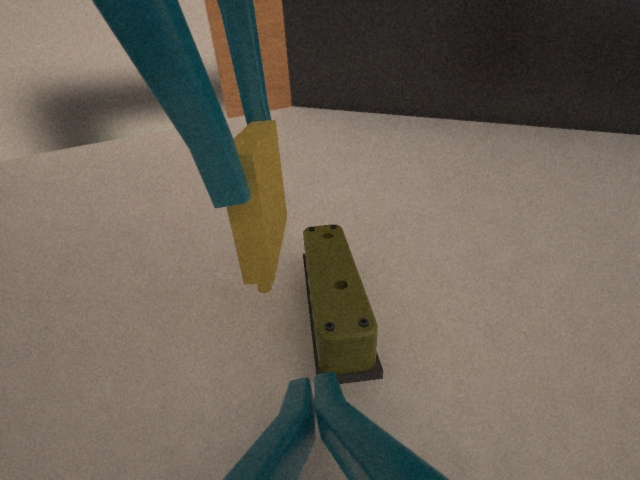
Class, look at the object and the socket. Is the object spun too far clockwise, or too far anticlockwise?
clockwise
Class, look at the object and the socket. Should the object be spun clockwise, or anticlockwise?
anticlockwise
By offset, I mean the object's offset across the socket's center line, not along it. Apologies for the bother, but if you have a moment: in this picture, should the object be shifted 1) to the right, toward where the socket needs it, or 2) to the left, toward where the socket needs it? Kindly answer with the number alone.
1
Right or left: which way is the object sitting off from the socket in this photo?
left
